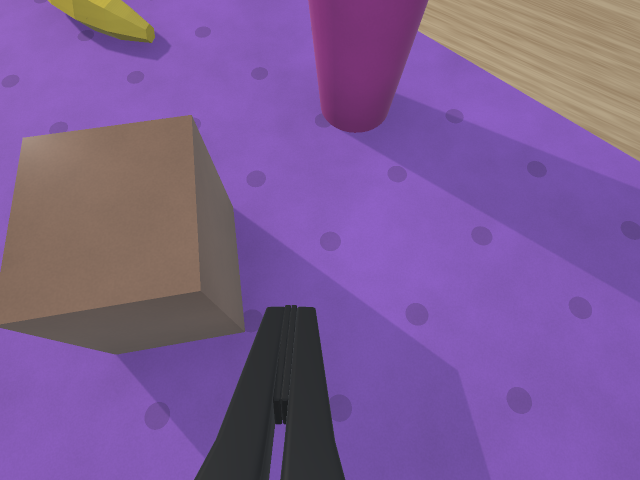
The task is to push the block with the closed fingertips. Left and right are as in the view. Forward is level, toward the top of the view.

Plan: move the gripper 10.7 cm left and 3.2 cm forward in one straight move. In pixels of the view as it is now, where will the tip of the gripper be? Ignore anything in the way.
(5, 230)

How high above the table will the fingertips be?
5.4 cm

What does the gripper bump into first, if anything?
The block

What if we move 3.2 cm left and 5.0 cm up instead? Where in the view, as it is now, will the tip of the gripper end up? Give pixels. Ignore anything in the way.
(127, 267)

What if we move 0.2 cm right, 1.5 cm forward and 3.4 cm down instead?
(303, 299)

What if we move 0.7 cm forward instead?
(292, 294)

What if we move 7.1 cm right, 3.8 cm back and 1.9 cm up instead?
(563, 452)

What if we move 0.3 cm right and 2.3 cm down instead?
(304, 328)

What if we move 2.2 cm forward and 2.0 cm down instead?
(296, 272)

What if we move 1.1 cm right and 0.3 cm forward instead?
(325, 307)
